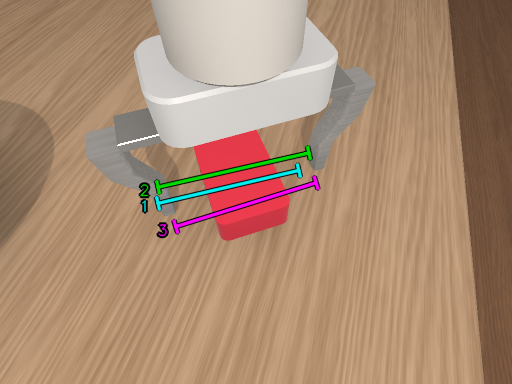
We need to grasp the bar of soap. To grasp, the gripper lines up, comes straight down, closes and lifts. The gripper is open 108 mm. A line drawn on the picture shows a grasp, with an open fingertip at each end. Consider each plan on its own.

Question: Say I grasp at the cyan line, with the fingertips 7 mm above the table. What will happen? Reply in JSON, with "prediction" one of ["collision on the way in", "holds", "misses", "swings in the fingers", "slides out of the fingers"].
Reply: {"prediction": "holds"}

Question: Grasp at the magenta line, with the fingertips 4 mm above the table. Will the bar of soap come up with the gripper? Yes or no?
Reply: Yes
